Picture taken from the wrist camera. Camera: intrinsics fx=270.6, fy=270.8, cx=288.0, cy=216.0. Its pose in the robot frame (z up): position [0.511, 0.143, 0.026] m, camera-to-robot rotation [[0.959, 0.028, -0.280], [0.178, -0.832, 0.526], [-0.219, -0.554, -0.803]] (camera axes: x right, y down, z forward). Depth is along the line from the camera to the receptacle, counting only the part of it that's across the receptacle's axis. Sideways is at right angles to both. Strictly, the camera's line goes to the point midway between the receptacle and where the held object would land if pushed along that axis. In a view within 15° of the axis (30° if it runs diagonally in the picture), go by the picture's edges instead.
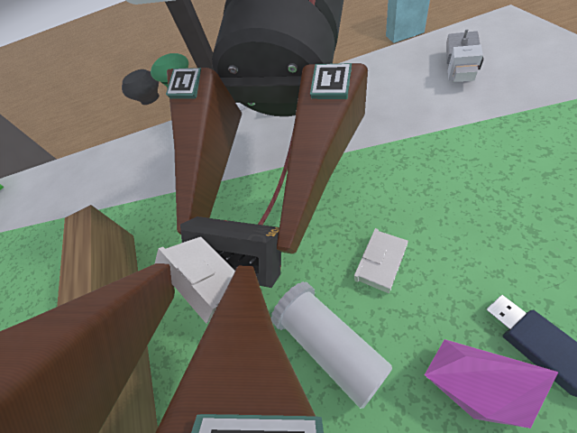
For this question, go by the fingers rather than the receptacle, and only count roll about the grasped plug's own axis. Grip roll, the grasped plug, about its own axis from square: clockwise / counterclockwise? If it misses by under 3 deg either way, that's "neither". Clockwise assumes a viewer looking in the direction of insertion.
Clockwise

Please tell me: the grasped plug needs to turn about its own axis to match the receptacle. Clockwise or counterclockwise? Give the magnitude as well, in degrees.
Counterclockwise, 27 deg

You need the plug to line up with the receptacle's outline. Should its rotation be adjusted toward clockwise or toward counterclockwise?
It should be adjusted toward counterclockwise.

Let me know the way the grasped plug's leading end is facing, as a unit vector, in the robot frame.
[0.29, 0.70, -0.65]

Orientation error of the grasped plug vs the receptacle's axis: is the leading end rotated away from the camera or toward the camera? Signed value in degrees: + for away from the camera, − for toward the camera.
-12

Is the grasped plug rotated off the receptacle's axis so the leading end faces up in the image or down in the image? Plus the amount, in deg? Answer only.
Down, 12 deg

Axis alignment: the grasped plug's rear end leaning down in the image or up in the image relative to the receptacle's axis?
Up

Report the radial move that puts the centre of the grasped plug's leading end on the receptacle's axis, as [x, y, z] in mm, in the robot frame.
[-0.3, 0.3, 0.4]

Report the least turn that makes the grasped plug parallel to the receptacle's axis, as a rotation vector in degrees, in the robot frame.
[2, 11, 13]

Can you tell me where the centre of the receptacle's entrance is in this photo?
(225, 260)

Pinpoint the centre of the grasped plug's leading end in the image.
(220, 265)

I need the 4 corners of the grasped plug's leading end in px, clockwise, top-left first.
(200, 236), (249, 284), (242, 297), (196, 249)

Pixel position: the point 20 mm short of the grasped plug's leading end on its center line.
(182, 284)

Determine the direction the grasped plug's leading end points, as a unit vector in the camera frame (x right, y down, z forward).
[0.55, -0.21, 0.81]

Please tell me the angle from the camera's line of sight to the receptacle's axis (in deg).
38 deg

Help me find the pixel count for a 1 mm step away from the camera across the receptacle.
1.7

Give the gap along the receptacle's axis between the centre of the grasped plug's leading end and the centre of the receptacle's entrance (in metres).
0.0049 m

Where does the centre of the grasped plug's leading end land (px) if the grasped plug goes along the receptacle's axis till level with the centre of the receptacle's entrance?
(226, 261)
